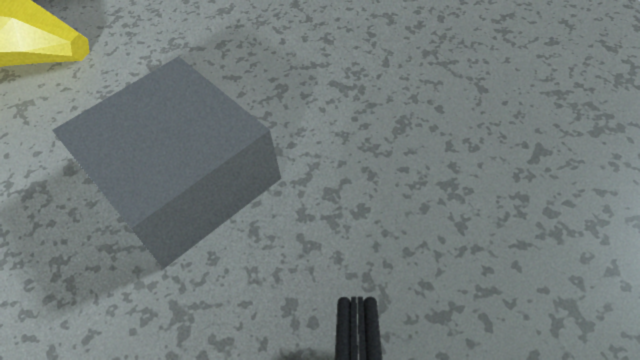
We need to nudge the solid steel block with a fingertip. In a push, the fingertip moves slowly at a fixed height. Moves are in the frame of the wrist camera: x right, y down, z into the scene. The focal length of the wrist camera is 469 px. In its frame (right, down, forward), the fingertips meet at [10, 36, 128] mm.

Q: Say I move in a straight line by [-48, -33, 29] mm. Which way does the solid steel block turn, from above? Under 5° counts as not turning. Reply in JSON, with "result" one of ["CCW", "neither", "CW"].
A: {"result": "neither"}
